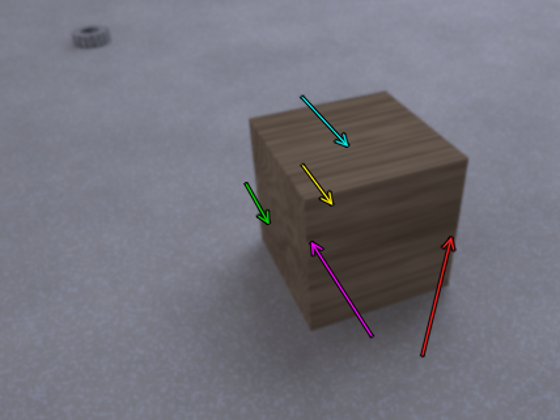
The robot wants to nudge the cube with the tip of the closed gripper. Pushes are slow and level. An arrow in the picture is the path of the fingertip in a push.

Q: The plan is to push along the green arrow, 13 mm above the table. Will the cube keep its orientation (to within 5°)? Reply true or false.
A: false
